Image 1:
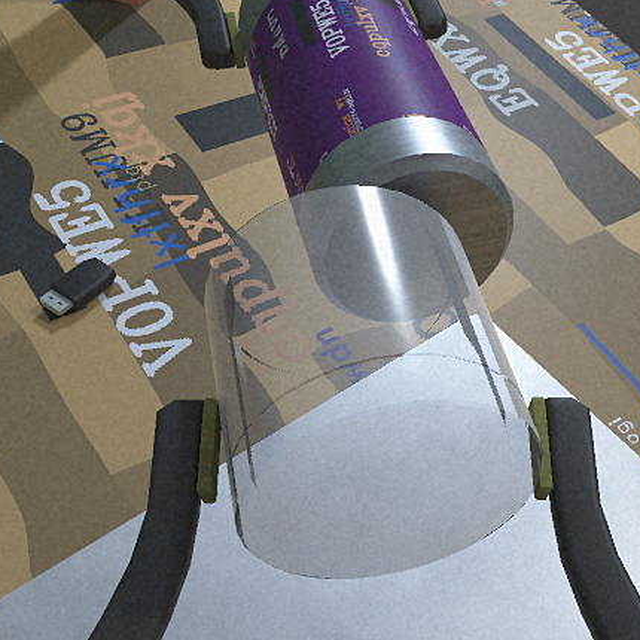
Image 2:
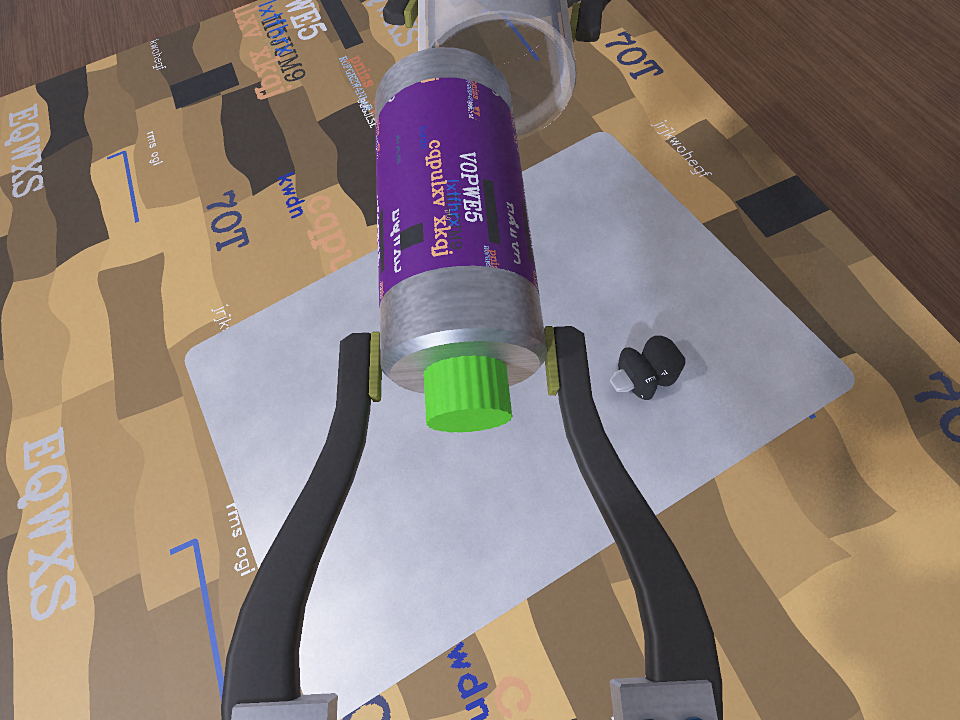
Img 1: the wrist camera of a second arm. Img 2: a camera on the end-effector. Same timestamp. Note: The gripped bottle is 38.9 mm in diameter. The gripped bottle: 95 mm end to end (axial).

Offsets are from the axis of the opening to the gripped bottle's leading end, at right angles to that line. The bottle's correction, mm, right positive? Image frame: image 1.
-15.9 mm
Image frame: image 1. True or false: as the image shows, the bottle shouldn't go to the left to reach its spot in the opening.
False
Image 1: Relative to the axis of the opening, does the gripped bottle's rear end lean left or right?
left
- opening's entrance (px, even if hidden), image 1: [338, 295]
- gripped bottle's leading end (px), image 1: [417, 252]
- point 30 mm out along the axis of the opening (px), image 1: [310, 189]
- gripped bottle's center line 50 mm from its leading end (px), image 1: [352, 100]
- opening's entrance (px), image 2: [497, 87]
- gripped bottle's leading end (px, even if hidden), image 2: [443, 102]
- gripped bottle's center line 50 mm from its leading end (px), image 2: [455, 249]
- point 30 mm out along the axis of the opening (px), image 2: [503, 168]
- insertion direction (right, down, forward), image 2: [-0.04, -0.93, 0.37]
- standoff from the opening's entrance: 6.4 mm
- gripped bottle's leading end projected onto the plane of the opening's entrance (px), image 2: [442, 85]
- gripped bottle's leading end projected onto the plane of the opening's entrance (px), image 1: [426, 276]
